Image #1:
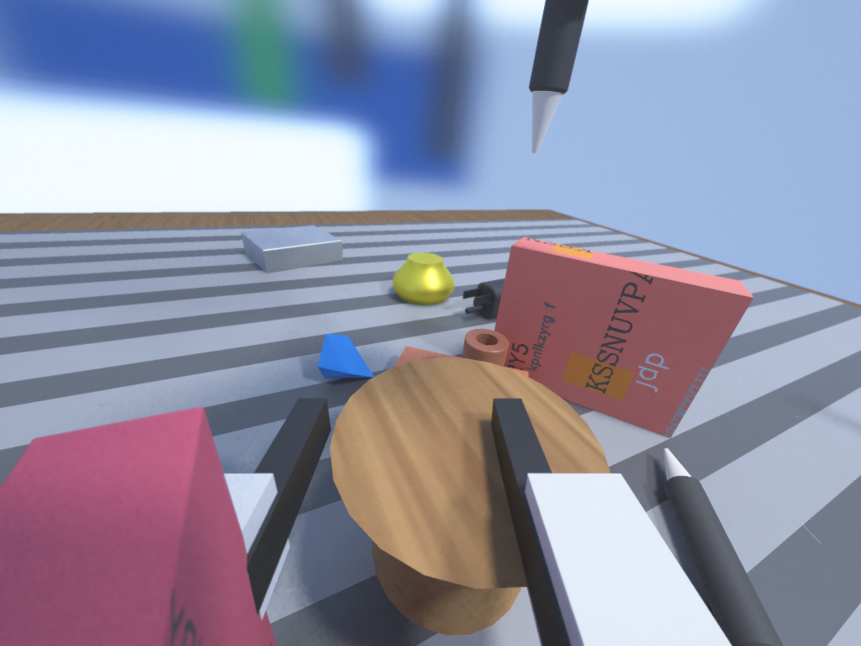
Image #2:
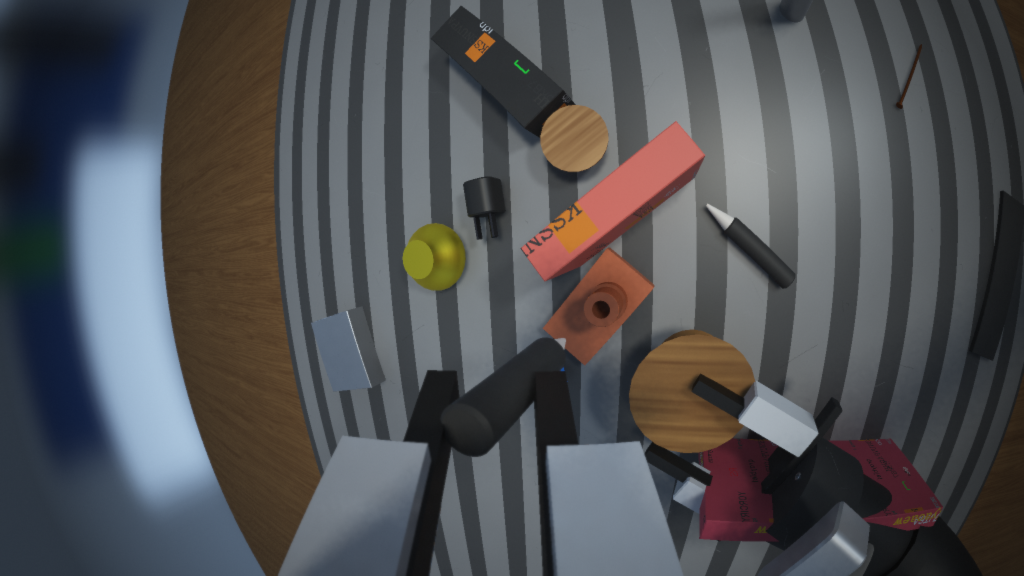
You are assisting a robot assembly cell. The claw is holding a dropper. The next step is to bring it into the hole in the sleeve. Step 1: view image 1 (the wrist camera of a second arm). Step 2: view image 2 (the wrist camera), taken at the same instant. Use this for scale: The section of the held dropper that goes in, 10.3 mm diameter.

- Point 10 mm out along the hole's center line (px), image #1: (490,321)
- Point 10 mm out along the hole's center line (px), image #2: (597,313)
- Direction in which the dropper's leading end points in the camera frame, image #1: [-0.09, 0.87, 0.48]
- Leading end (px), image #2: (563,340)
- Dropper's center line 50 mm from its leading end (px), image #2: (510,390)
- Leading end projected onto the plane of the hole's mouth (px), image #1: (496,338)
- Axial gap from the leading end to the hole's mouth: 81.7 mm
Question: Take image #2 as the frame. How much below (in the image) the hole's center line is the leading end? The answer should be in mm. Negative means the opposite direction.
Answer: -5.1
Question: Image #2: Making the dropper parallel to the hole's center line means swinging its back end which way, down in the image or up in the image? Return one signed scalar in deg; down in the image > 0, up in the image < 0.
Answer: 0
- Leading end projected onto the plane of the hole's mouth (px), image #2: (601,301)
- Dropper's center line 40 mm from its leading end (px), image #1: (563,15)
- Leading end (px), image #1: (534,153)
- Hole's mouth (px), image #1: (486,339)
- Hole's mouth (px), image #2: (601,309)
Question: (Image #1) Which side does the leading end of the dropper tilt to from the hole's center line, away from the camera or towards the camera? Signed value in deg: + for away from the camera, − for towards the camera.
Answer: 0
